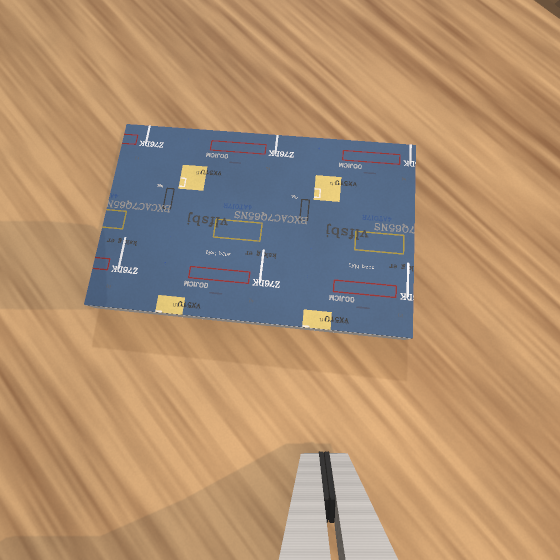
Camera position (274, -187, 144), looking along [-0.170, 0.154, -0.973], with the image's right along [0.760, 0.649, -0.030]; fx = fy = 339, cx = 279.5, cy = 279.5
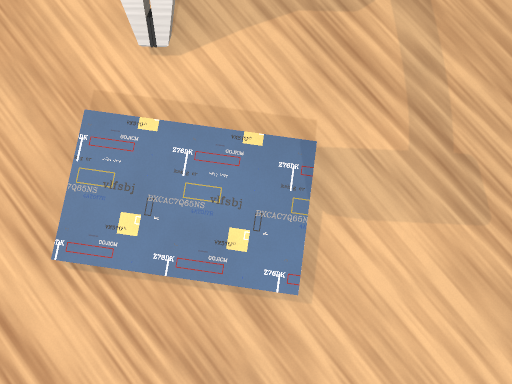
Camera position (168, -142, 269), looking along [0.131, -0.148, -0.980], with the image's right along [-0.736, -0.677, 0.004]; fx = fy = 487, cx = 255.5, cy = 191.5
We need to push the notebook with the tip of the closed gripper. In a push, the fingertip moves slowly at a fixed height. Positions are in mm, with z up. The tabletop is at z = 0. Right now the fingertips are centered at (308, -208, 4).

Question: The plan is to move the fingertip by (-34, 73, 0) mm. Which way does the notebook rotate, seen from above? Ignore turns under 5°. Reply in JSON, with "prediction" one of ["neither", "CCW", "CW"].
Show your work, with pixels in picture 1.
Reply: The push goes from (323, 462) to (368, 263).
In picture 1, it goes mostly up.
The center of mass is at (258, 226).
The push's line passes right of the center of mass.
Pushing up, right of the center of mass, turns it counterclockwise.
Answer: {"prediction": "CCW"}
